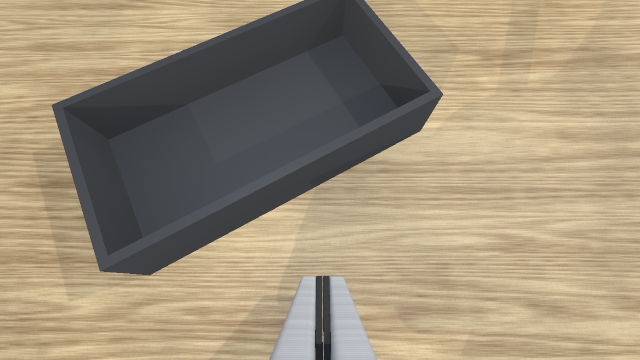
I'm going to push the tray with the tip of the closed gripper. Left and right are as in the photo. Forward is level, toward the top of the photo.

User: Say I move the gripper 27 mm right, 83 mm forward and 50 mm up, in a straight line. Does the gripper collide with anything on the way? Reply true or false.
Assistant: false

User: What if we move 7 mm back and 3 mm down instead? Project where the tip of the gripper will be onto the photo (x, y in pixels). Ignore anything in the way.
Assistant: (322, 303)

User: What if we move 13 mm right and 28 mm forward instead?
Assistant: (351, 216)
